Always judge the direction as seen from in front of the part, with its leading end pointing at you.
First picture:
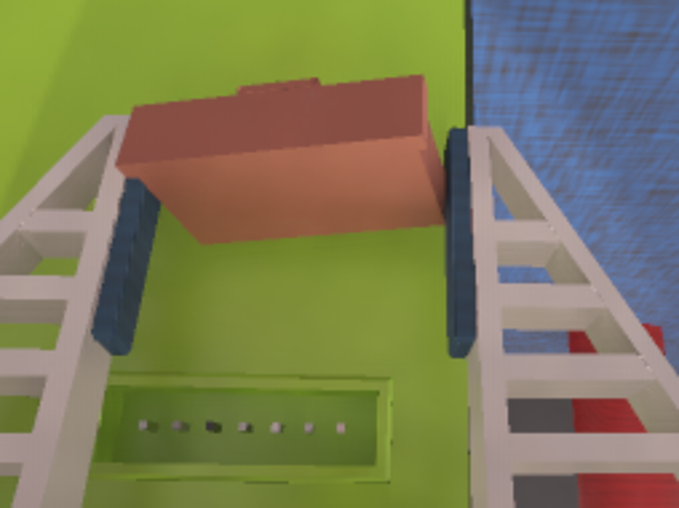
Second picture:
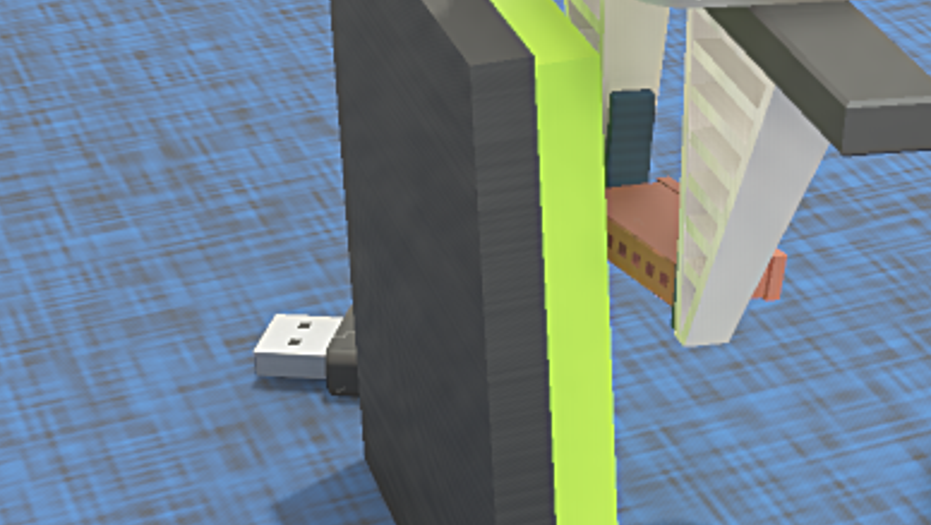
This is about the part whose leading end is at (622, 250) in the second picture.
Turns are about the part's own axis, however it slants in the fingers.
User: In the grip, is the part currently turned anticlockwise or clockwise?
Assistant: Anticlockwise
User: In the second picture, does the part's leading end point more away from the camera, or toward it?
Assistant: Toward
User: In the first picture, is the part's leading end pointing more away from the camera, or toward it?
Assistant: Away
